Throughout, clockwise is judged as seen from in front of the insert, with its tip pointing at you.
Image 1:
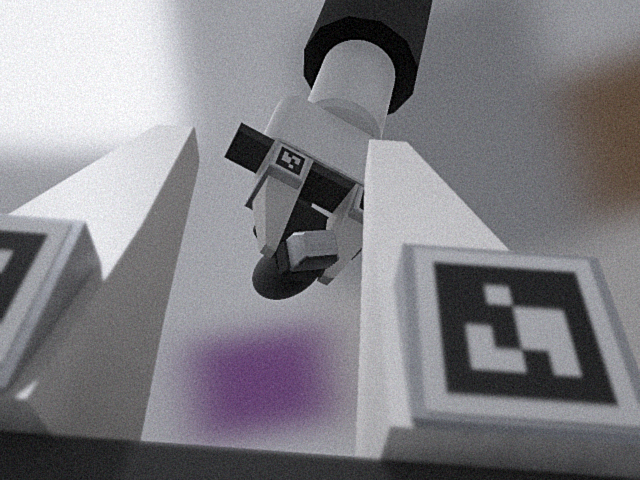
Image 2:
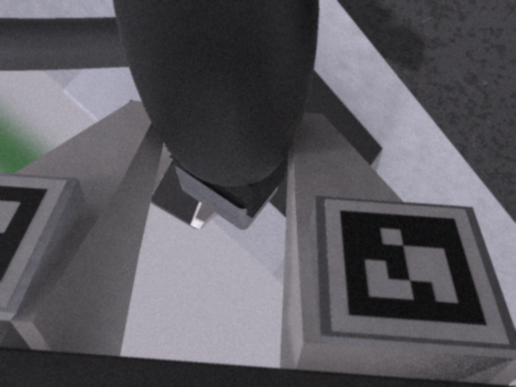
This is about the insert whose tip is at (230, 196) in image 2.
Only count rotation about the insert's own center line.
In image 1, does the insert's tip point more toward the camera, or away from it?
Toward
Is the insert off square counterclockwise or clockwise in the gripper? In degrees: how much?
Counterclockwise, 32°
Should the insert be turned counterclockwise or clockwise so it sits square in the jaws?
Clockwise
